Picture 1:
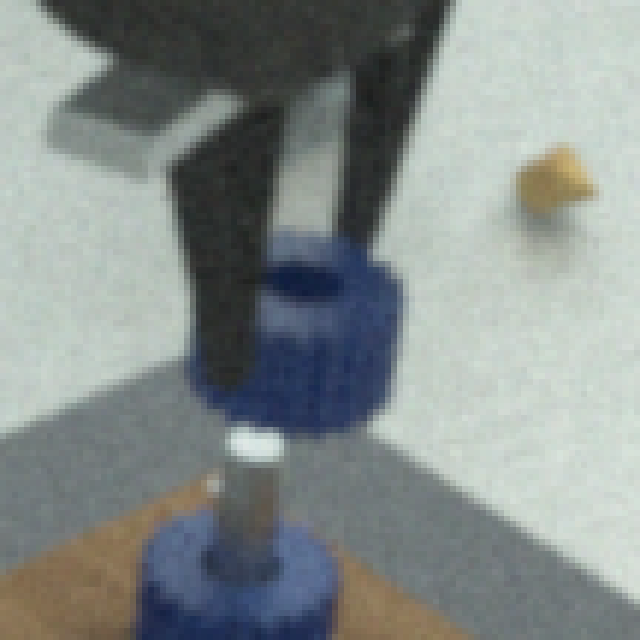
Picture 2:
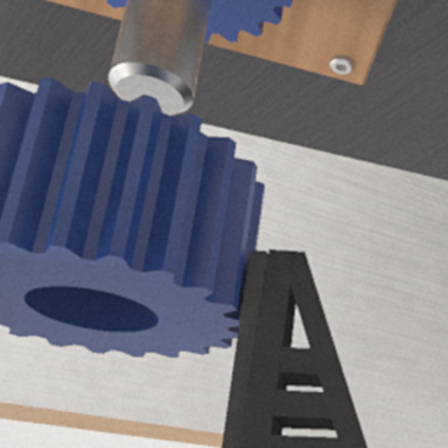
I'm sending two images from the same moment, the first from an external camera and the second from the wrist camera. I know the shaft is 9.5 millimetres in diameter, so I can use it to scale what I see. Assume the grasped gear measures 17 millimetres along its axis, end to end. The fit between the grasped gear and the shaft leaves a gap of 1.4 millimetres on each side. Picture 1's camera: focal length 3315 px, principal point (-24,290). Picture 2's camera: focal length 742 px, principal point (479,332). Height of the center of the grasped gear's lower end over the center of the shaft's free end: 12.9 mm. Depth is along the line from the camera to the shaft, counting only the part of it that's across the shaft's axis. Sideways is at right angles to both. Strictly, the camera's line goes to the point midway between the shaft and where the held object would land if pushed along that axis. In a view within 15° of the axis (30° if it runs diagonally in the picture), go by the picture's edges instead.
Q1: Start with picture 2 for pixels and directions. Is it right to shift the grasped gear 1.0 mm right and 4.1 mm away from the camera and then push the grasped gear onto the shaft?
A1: Yes. It's already straight, so go ahead.
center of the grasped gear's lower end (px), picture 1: (288,381)
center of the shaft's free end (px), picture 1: (255,444)
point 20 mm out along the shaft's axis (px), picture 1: (269,327)
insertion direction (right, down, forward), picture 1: [-0.06, 0.85, 0.53]
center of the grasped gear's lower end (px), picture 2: (124,169)
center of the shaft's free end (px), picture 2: (150,96)
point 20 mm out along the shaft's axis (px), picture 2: (118,245)
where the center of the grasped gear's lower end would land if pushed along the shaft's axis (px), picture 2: (145,73)
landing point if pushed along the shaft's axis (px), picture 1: (278,456)
